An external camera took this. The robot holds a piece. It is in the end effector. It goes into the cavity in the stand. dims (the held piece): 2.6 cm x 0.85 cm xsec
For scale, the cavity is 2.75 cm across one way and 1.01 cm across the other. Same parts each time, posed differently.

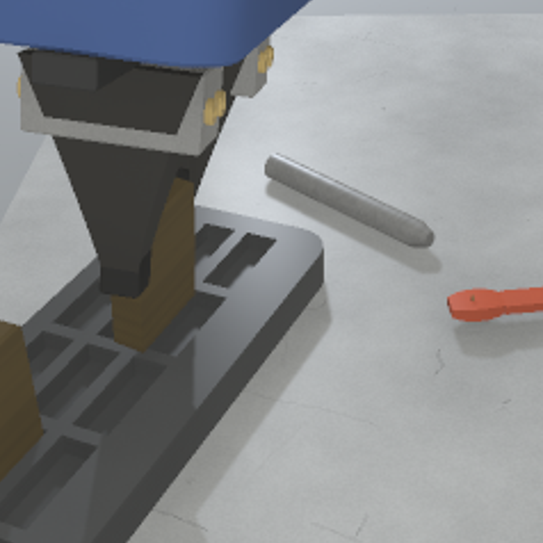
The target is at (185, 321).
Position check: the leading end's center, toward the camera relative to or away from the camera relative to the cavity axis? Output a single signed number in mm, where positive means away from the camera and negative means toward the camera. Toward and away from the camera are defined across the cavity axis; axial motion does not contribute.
-2.7

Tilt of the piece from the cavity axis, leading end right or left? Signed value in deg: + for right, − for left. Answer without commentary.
-4

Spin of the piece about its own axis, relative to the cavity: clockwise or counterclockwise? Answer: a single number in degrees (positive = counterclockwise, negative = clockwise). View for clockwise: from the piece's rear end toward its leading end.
-1

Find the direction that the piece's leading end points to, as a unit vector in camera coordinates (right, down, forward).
[-0.05, 0.79, 0.61]

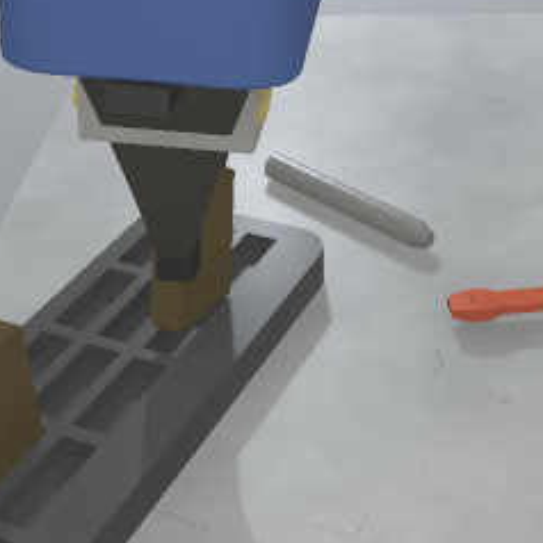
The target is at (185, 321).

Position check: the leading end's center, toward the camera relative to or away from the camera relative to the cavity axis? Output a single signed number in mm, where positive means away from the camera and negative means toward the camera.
1.8

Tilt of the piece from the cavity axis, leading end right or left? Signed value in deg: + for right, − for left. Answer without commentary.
-6

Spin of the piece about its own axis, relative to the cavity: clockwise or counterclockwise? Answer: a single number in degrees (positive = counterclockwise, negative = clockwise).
-1

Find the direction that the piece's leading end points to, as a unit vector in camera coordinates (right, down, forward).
[-0.06, 0.90, 0.43]

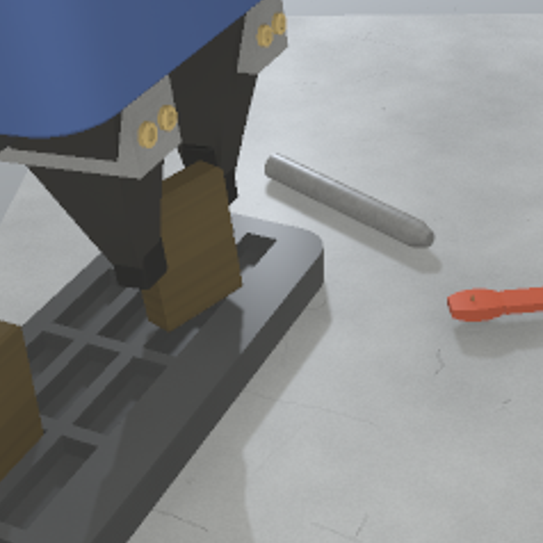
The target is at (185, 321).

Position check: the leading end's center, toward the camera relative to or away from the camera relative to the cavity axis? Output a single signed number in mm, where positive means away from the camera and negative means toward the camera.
4.2

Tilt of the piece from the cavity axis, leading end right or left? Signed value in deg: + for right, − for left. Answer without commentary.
5

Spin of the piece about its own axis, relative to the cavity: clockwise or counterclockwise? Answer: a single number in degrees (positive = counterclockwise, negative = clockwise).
-20

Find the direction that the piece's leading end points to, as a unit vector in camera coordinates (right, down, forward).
[0.12, 0.85, 0.51]

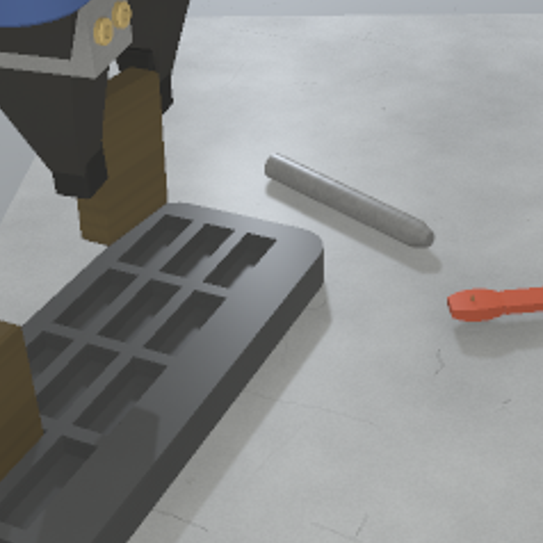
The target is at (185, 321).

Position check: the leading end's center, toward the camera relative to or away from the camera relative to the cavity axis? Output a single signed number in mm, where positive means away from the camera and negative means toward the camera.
8.6

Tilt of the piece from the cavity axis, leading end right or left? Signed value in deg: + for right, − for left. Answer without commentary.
-2

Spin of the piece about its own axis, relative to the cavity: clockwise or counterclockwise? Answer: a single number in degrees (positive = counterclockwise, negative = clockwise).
-2

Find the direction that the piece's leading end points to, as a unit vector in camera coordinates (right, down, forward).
[0.01, 0.87, 0.49]

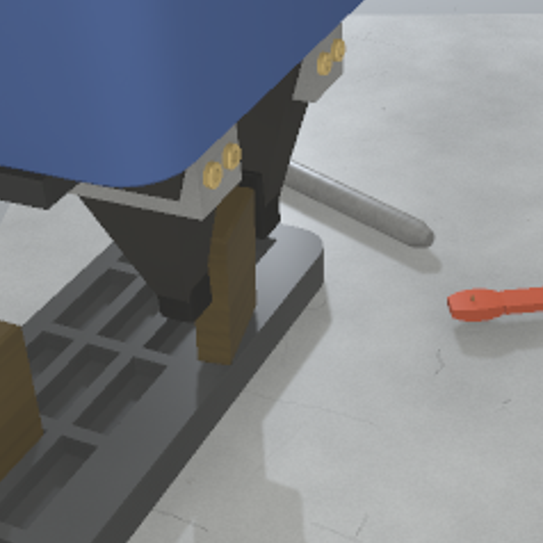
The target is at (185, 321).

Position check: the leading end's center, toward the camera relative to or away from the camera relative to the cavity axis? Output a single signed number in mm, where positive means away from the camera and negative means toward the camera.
-8.0

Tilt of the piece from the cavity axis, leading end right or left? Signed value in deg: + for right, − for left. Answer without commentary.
-2

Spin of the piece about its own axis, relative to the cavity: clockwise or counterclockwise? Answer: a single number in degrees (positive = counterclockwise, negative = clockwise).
13

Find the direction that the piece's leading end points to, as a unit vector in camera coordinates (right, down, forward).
[-0.01, 0.84, 0.54]

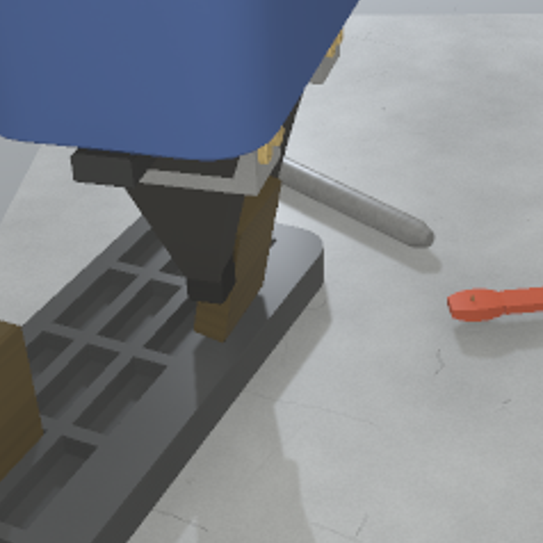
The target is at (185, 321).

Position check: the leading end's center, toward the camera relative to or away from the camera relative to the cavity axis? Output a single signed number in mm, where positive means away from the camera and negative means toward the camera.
1.6

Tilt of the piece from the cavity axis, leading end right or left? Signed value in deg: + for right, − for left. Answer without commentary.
-10

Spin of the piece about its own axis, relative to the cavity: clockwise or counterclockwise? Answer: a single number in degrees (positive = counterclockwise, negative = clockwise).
4

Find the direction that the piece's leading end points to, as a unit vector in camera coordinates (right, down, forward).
[-0.16, 0.77, 0.62]

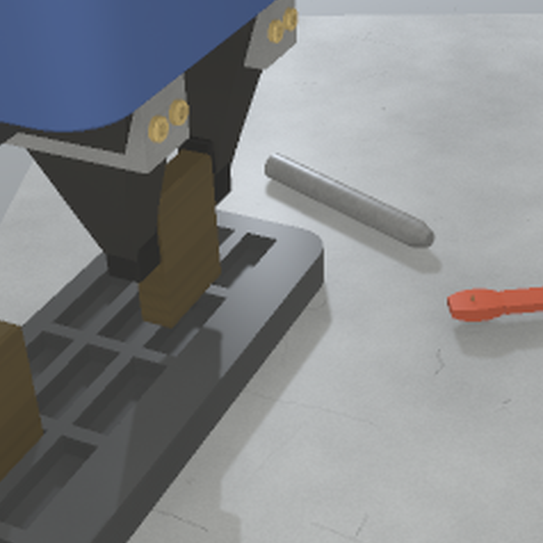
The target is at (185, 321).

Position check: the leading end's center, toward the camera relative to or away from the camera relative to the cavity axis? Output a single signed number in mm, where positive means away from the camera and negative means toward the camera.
0.0

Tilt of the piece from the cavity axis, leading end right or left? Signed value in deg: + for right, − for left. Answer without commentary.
0

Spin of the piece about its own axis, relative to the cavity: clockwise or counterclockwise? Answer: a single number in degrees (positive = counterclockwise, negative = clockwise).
0

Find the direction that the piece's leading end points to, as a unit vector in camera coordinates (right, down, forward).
[0.03, 0.84, 0.54]

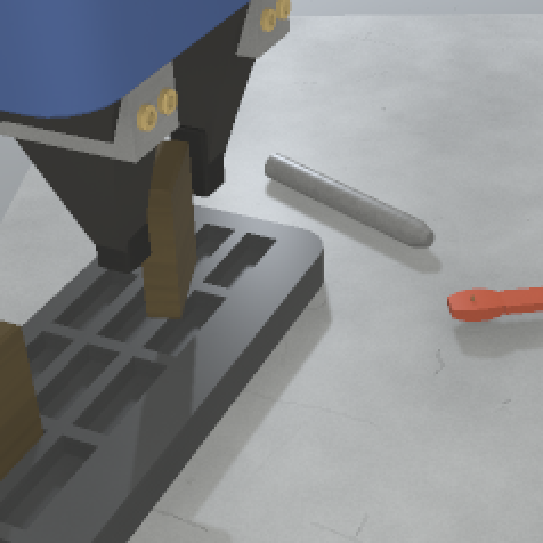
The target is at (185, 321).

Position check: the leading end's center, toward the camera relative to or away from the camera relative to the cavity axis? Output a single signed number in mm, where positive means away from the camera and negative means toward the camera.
0.8

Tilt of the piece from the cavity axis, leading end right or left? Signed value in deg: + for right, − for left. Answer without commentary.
-1

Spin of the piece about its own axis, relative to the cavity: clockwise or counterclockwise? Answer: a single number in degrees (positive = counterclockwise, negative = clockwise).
20

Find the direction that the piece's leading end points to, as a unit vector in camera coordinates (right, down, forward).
[0.00, 0.84, 0.54]
